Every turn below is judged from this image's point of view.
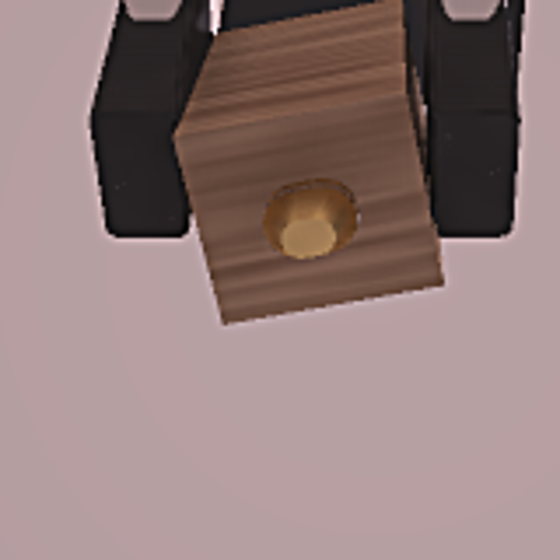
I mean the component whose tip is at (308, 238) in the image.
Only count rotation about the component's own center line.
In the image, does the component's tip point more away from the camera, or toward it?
Toward
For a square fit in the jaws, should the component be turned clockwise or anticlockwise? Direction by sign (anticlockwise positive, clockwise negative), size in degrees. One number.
-11
